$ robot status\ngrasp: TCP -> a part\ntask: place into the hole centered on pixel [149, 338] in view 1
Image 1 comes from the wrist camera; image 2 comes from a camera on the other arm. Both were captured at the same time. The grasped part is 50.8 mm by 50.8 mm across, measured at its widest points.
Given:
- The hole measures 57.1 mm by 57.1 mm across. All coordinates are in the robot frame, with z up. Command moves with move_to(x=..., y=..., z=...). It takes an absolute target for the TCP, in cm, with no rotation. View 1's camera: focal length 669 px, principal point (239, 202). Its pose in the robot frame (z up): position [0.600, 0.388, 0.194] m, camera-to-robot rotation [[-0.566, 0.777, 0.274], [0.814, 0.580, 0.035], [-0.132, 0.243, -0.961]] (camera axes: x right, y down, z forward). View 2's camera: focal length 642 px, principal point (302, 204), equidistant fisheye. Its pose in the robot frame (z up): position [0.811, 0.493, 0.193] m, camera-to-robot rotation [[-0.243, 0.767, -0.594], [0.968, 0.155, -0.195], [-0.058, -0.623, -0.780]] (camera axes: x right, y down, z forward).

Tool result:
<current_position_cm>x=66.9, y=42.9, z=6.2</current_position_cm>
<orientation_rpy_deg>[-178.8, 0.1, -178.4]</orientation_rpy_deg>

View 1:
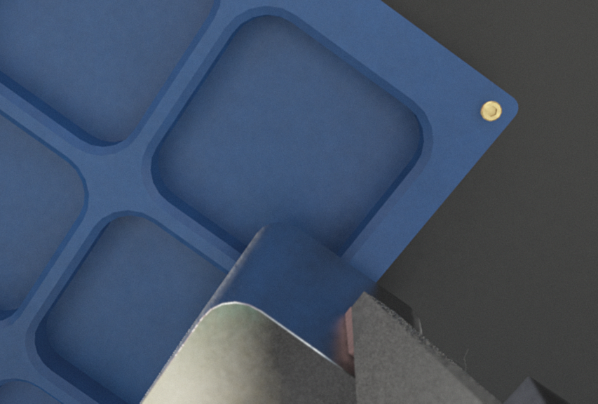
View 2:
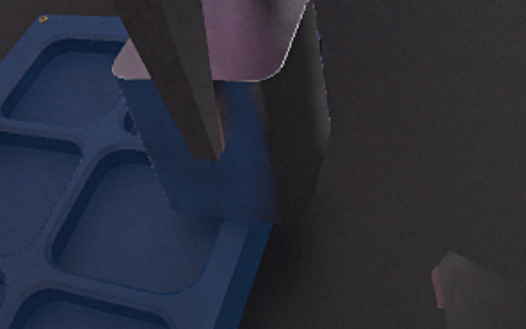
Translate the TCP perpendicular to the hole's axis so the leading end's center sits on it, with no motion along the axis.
move_to(x=69.6, y=39.7, z=6.2)
